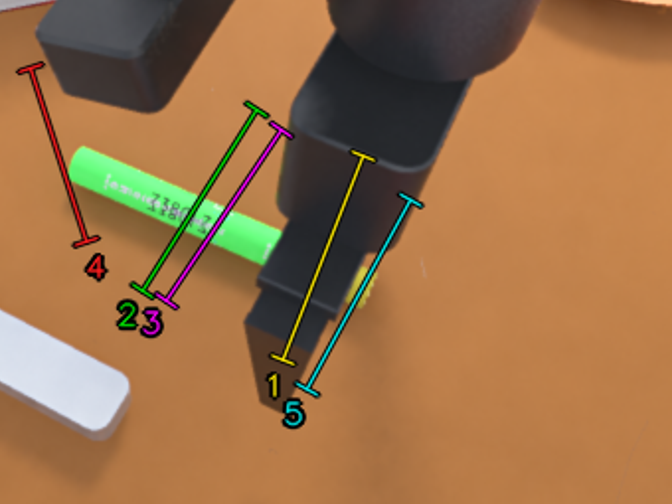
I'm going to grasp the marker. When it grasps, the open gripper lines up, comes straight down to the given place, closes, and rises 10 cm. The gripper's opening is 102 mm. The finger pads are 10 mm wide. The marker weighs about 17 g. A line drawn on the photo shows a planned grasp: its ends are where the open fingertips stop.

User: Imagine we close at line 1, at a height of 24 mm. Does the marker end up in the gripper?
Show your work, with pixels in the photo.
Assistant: Open fingertips: (282, 359) and (363, 156)
Way in: clear.
Between the pads: nothing. They close 8 mm short of it.
Answer: No
